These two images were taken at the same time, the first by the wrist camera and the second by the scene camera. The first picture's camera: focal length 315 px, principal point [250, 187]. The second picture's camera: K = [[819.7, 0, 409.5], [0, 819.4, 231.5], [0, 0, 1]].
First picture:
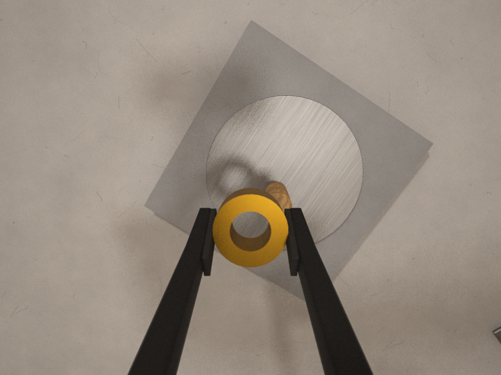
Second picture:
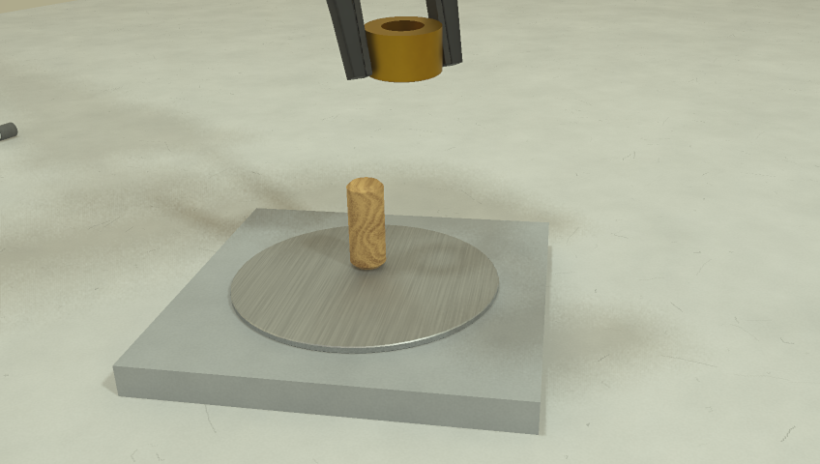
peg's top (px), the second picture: [364, 181]
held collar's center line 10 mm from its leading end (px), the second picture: [403, 44]
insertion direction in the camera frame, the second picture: [0.02, 0.92, 0.40]
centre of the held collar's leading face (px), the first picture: [250, 220]
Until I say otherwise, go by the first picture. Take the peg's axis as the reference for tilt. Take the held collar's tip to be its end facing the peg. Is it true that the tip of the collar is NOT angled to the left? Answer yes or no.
no
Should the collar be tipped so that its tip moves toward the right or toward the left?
Its tip should move toward the right.
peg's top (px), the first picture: [279, 206]
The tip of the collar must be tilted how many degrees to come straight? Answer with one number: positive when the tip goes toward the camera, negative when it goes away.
+4°
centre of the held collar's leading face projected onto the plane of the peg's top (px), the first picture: [252, 195]
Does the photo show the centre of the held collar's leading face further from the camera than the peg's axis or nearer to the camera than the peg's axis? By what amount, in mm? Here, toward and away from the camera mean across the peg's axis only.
nearer, 7.2 mm
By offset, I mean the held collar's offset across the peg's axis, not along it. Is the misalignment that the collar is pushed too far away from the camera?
No
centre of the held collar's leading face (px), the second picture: [403, 70]
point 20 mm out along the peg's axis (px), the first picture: [281, 217]
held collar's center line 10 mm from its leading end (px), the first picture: [250, 226]
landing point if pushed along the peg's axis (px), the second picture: [406, 181]
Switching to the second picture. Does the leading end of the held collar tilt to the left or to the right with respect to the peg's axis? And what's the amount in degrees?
0°
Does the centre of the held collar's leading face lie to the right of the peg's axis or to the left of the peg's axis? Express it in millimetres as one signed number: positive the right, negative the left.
+16.2
